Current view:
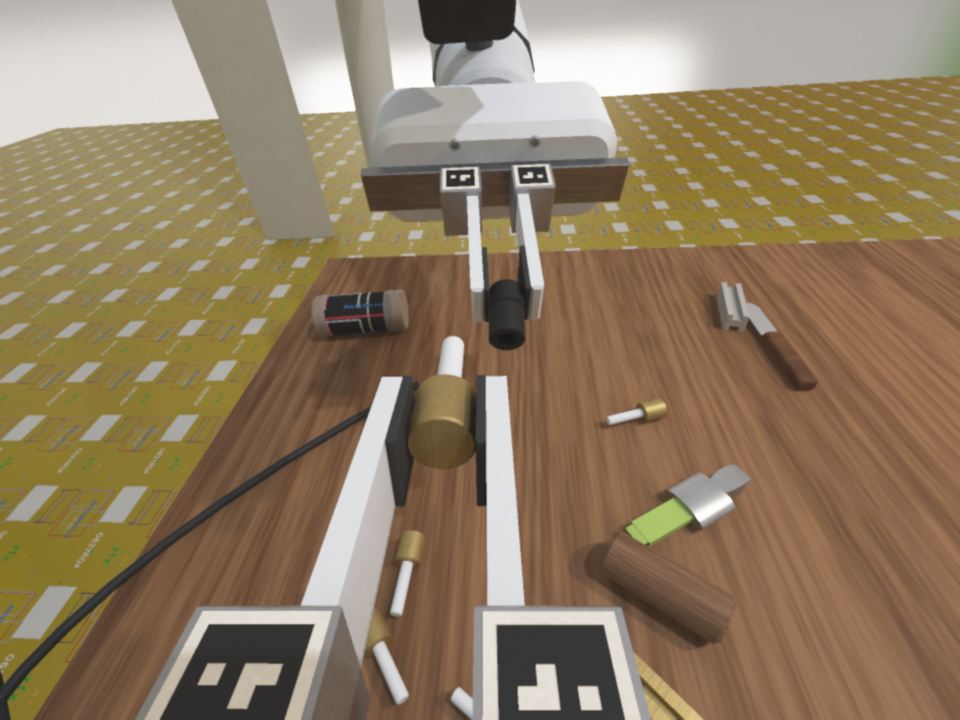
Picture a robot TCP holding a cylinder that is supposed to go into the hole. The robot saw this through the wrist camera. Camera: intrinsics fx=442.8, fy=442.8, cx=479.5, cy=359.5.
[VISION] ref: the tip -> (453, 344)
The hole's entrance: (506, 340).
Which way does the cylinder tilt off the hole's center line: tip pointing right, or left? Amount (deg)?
Left, 1°

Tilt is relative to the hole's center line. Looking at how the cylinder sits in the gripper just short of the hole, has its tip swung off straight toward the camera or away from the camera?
Its tip has swung 24° away from the camera.

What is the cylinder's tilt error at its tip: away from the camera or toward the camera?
The tip is off by 24° away from the camera.

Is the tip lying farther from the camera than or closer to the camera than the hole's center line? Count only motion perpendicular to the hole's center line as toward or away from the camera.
Closer

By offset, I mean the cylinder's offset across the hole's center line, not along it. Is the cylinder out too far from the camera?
No

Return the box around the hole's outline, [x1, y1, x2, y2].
[497, 334, 516, 345]

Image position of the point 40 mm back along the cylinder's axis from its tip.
(441, 438)

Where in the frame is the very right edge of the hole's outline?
(516, 340)

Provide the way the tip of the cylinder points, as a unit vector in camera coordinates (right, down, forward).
[0.01, -0.52, 0.85]

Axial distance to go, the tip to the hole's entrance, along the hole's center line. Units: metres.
0.0151 m

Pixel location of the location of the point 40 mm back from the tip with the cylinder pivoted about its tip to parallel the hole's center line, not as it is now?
(442, 481)

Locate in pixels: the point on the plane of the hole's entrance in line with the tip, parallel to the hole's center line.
(456, 304)
